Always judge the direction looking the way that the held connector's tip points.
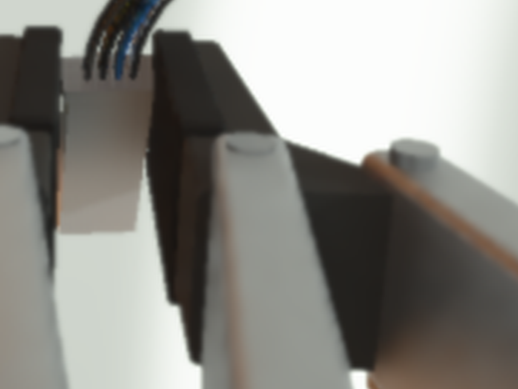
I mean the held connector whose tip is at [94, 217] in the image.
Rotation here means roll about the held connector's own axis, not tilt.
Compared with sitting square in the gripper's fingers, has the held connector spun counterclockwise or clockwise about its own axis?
counterclockwise

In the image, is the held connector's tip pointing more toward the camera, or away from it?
away
